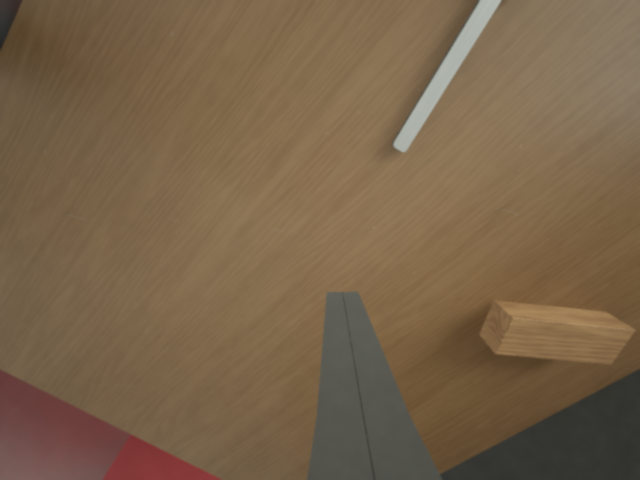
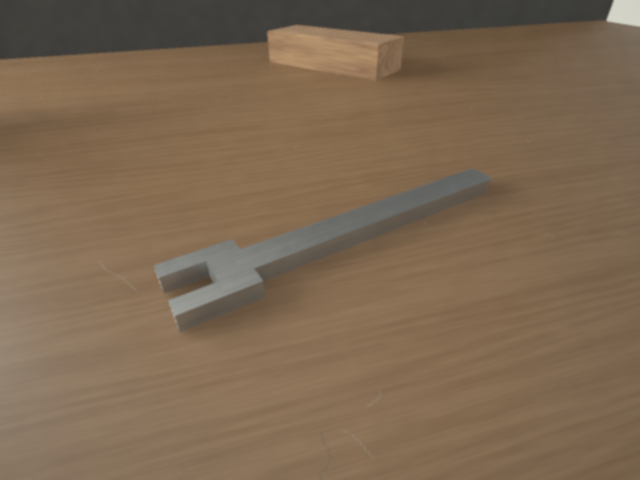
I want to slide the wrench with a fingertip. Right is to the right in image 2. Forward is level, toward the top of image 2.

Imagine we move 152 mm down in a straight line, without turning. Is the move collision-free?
Yes.
